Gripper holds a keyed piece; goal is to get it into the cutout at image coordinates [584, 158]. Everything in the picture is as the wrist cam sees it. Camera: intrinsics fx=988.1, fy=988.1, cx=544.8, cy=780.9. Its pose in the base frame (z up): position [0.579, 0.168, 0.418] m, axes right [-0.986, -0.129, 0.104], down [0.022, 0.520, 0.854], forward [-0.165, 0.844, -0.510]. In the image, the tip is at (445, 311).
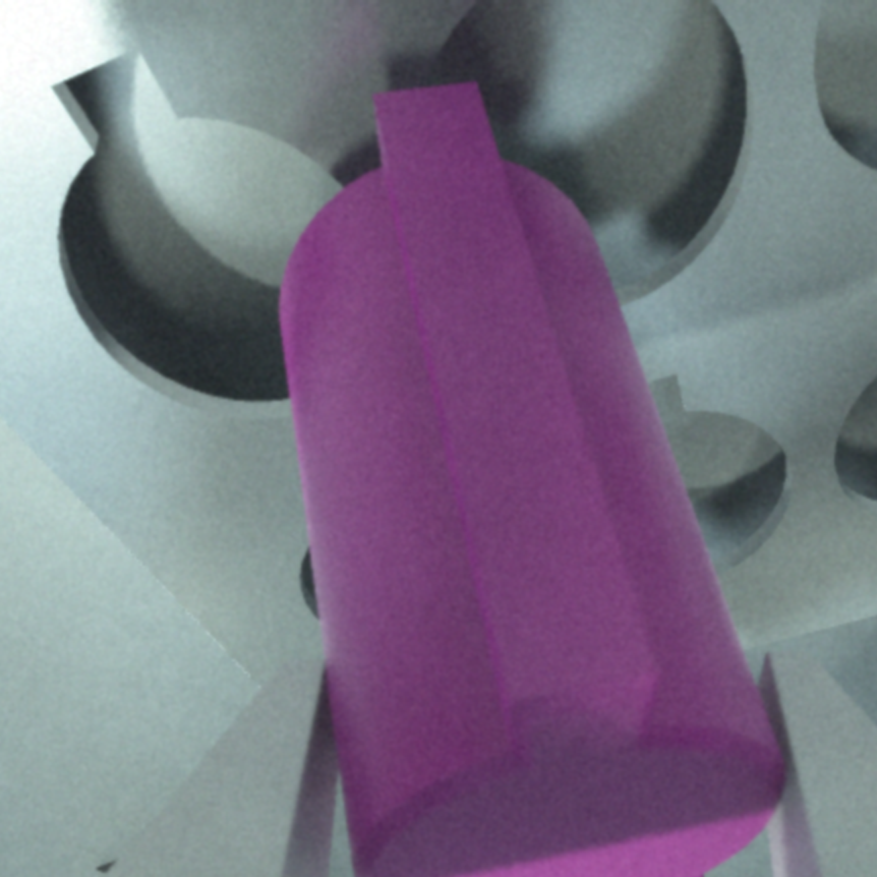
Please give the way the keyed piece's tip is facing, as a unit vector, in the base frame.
[0.11, -0.06, -0.99]
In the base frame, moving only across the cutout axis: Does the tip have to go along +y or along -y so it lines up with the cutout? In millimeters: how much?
13.4 mm -y
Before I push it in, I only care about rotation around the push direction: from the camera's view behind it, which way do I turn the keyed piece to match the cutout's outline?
Counterclockwise
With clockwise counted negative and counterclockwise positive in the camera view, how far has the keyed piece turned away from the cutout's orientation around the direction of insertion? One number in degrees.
-16°
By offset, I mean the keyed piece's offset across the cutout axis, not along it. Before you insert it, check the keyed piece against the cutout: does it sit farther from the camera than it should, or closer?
Farther
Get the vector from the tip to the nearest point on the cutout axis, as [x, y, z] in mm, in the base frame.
[-15.5, -13.4, 0.0]
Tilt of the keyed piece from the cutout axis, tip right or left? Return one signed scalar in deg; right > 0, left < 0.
-5
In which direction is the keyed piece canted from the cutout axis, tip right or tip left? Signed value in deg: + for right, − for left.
-5
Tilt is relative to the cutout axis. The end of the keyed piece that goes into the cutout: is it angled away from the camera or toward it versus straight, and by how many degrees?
Toward the camera, 5°
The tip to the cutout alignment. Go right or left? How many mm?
18.3 mm right
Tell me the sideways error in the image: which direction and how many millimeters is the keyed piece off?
Left, 18.3 mm
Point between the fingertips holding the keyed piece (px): (547, 682)
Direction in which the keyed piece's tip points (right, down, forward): [-0.21, -0.88, 0.44]
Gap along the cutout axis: 9.2 mm
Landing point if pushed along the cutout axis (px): (441, 265)
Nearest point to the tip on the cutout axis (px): (595, 204)
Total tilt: 7 degrees
